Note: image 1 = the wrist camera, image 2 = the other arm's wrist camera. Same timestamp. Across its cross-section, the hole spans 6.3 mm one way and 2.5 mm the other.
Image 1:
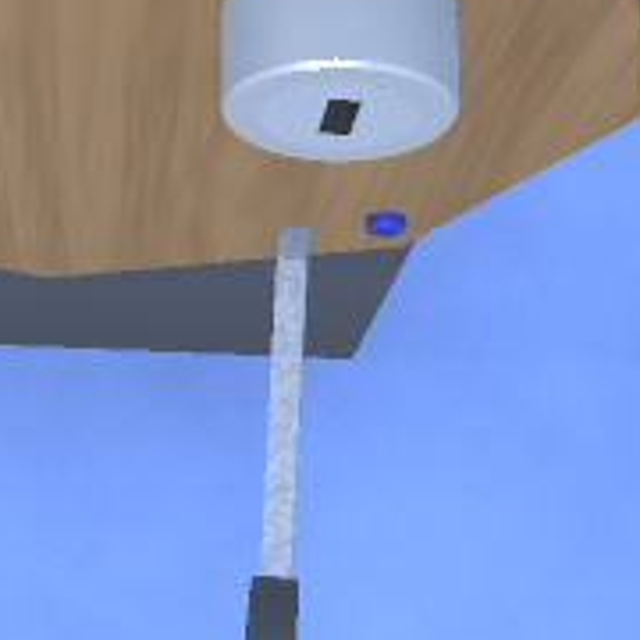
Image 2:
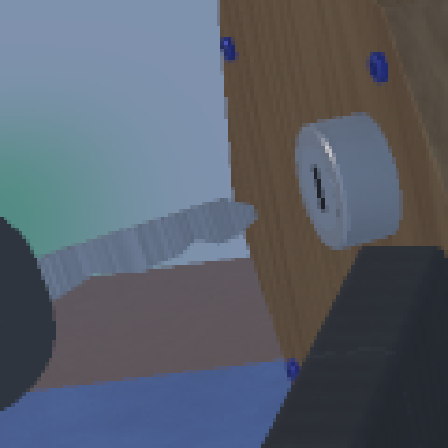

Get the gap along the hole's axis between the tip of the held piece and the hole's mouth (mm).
8.3 mm

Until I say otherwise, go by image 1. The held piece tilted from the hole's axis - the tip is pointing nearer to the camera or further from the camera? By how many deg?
nearer, 4°

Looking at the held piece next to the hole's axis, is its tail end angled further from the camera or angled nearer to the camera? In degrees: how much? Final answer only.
further, 4°

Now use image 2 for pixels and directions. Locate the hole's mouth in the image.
(319, 188)

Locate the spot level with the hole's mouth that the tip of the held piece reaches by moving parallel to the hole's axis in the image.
(313, 196)

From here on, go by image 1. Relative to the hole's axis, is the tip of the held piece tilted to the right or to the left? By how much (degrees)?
right, 3°

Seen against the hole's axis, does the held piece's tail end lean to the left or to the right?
left

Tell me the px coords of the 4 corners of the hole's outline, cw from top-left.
(328, 98), (362, 100), (349, 135), (317, 133)

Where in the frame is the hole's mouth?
(339, 117)

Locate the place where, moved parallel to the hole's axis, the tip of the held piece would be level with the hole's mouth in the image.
(294, 123)

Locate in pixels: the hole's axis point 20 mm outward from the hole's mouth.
(338, 378)

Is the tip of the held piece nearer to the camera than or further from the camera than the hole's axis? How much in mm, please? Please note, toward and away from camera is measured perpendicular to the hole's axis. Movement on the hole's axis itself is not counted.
further, 1.1 mm

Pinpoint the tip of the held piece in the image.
(294, 229)

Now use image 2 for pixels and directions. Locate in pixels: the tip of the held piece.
(253, 212)

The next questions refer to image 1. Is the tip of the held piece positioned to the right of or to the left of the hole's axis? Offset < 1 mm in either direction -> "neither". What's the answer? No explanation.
left

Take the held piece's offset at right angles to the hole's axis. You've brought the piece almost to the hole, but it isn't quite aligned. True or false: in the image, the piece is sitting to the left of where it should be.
True

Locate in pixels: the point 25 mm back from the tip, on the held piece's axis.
(277, 562)

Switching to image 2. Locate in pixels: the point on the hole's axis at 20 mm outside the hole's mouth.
(166, 226)

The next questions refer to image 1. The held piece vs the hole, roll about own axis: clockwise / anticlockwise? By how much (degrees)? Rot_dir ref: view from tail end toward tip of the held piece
anticlockwise, 7°
